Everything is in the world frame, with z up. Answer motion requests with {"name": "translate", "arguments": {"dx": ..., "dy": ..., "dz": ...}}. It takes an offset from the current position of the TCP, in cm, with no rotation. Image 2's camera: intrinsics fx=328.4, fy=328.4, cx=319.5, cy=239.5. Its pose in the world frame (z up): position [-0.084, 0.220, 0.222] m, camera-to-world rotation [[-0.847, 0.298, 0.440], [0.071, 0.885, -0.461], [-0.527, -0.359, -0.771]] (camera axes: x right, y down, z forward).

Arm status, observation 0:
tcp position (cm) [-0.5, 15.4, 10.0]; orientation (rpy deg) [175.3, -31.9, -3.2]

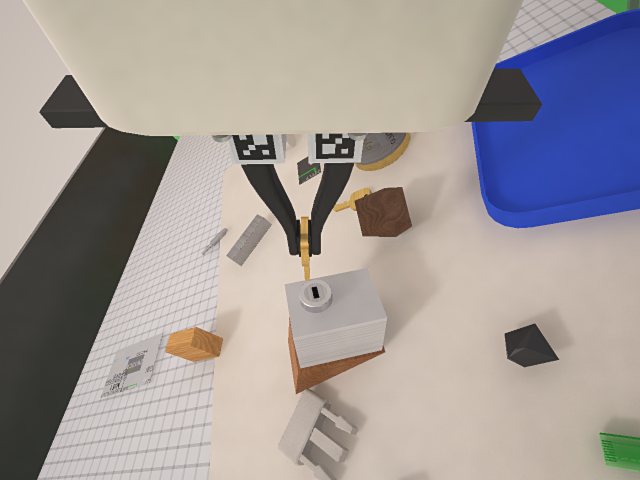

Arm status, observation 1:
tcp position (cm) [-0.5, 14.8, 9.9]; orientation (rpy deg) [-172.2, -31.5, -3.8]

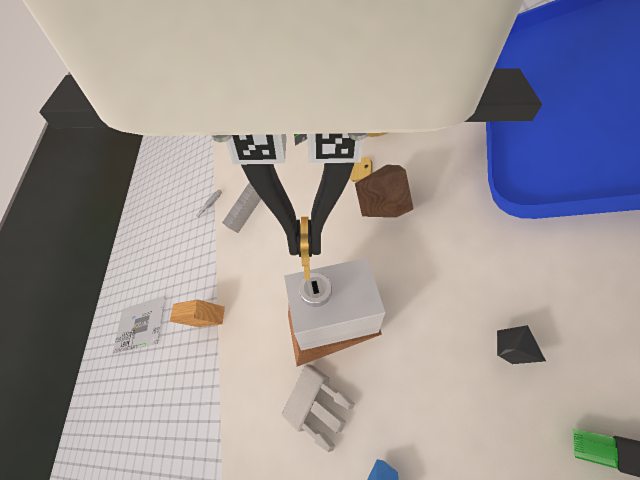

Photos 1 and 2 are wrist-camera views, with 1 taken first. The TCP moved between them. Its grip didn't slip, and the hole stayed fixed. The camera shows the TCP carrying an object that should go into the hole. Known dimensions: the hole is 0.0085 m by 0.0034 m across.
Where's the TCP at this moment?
[-0.5, 14.8, 9.9]

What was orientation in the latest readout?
[-172.2, -31.5, -3.8]

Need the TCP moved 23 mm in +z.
{"name": "translate", "arguments": {"dx": 0.0, "dy": 0.0, "dz": 2.3}}

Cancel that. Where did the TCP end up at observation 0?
[-0.5, 15.4, 10.0]
